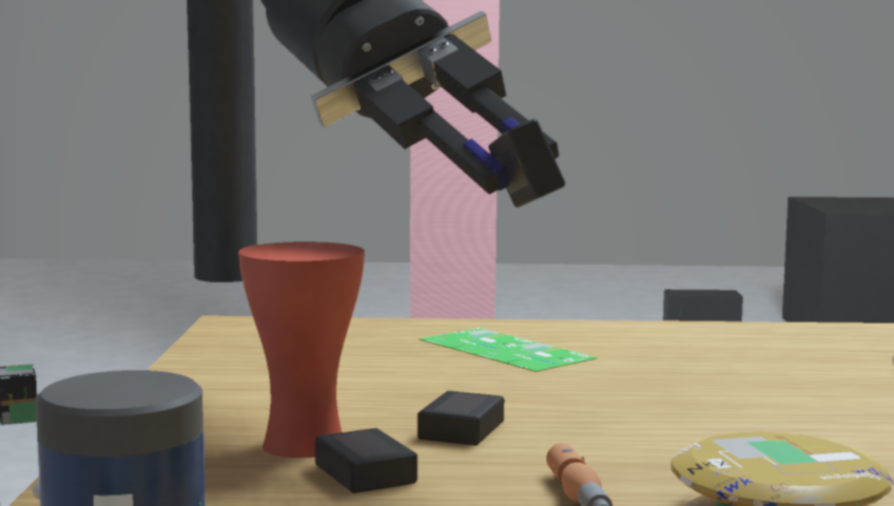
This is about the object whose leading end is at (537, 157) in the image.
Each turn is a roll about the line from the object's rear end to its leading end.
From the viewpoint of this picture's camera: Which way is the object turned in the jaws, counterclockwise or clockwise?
Clockwise
